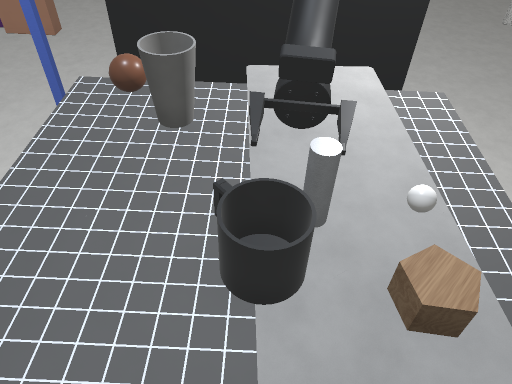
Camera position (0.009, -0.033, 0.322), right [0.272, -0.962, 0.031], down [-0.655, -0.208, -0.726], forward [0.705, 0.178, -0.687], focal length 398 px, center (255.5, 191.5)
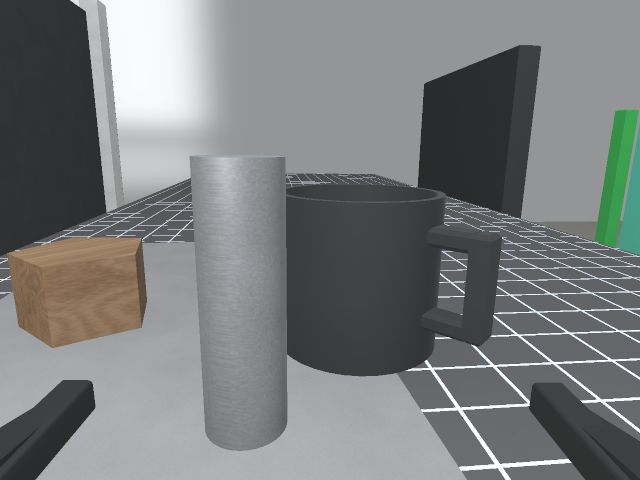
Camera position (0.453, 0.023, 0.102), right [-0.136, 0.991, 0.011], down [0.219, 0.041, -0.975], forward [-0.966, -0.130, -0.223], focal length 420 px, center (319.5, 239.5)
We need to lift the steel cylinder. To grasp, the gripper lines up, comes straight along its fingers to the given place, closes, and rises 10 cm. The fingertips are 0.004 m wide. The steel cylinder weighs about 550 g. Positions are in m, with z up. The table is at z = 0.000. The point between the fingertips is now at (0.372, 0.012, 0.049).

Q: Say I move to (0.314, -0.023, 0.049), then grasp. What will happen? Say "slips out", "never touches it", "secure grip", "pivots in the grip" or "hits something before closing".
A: secure grip
